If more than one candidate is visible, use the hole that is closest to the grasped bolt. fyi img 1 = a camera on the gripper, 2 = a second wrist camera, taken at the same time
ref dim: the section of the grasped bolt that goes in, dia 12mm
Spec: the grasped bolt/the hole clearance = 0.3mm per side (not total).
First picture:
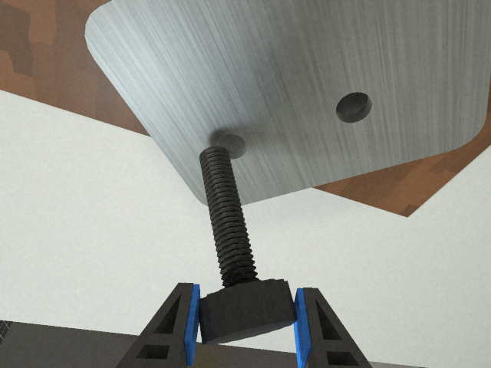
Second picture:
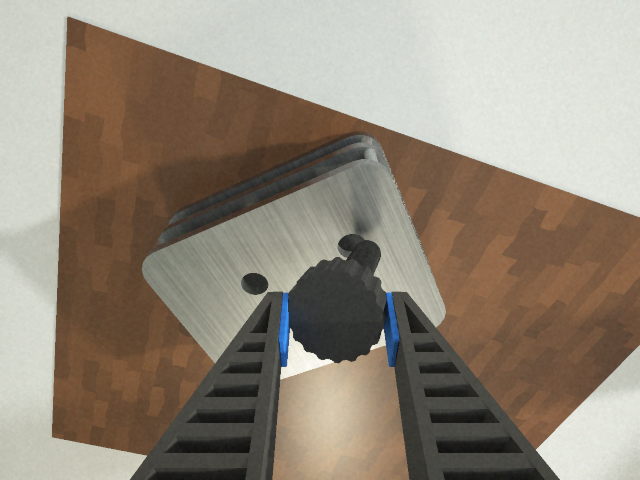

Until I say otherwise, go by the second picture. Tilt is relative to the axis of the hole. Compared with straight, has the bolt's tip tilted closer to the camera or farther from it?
Farther from the camera.
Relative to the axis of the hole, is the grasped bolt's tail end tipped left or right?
left
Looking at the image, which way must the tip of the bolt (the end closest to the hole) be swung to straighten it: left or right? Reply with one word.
left
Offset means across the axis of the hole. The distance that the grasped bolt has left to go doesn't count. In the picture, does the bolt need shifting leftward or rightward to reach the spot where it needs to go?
It needs shifting leftward.
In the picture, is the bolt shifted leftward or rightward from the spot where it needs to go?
It's shifted rightward.
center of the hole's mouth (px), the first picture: (230, 147)
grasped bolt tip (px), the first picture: (213, 154)
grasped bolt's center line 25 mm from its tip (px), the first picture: (225, 211)
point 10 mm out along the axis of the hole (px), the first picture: (229, 163)
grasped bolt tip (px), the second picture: (367, 252)
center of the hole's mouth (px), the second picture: (352, 246)
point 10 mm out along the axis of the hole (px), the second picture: (353, 259)
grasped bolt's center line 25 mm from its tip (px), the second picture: (357, 271)
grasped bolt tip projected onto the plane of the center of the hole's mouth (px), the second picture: (366, 246)
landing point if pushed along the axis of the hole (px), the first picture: (215, 146)
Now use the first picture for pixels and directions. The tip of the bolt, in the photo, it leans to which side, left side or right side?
left
